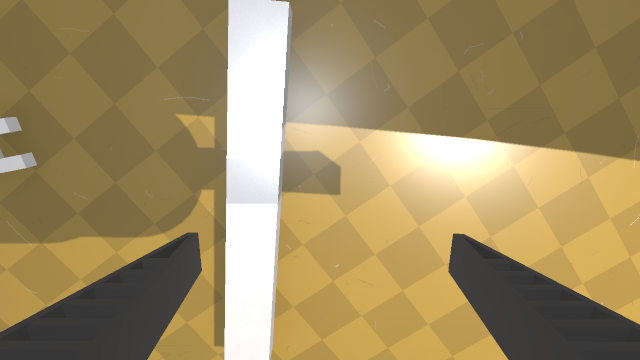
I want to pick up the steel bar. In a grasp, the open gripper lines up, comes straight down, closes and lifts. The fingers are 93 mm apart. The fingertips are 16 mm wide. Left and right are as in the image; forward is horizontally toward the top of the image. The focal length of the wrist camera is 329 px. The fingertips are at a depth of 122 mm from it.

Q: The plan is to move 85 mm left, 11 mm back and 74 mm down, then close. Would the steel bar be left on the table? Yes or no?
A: Yes

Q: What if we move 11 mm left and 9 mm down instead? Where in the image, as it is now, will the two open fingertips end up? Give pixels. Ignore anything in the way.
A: [180, 241] and [415, 242]

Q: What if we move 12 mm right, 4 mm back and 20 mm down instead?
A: [243, 238] and [458, 239]
